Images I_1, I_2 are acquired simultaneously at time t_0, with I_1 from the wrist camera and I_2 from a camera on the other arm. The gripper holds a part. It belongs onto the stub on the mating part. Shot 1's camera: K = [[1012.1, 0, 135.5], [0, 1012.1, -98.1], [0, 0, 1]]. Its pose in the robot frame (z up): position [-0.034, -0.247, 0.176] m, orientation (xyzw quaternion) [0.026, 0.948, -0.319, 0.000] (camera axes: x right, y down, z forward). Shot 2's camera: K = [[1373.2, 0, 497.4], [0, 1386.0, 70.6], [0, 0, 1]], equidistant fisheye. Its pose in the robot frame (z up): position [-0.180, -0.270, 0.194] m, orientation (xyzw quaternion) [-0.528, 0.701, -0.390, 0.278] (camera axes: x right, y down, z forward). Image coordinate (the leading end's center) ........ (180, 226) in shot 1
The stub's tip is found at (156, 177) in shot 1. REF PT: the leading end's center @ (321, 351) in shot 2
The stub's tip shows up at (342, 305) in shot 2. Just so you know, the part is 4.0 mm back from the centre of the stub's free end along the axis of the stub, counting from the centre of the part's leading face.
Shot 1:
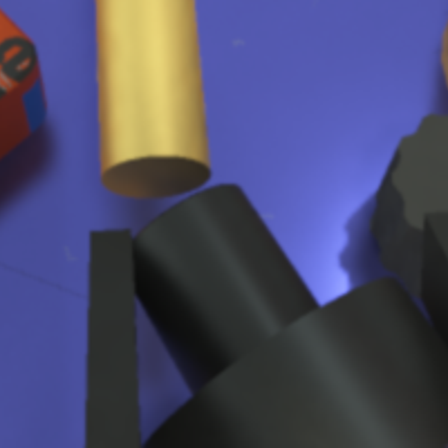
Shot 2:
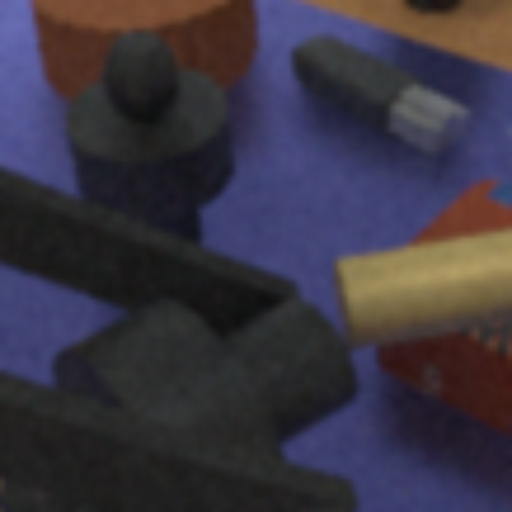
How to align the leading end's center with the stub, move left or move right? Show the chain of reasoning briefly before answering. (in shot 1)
Leading end at (180, 226), stub at (156, 177)
Gap along the axis ≈ 4.0 mm
Pushed straight on, it lands at (178, 194)
Its miss has a component of 20.9 px right
Scale that way ≈ 8.34 px/mm
Offset = 20.9 / 8.34 = 2.5 mm
Answer: Left
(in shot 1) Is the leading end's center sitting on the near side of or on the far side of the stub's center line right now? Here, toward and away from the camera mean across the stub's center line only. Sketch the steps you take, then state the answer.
Shot 1: leading end at (180, 226), stub at (156, 177)
Shot 2: leading end at (321, 351), stub at (342, 305)
Let g be the gap along the axis, d the offset away from shot 1's camera, and s the offset to the right in shot 1
s ≈ 2.5 mm
In shot 1 it looks 5.8 mm out along the axis: 0.93 g + 0.37 d = 5.8
In shot 2 it looks 6.0 mm across the axis (down is positive): 0.76 d + 0.65 s = 6.0
Solving: g = 3.9 mm, d = 5.8 mm
Answer: Far side
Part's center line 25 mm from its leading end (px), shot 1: (304, 426)
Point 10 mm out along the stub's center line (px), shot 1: (161, 263)
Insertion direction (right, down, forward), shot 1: [-0.05, -0.80, 0.60]
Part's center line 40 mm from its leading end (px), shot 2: (85, 486)
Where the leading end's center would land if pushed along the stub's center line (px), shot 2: (348, 346)
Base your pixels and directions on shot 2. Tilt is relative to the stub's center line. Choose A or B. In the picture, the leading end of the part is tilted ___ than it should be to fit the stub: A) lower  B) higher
B
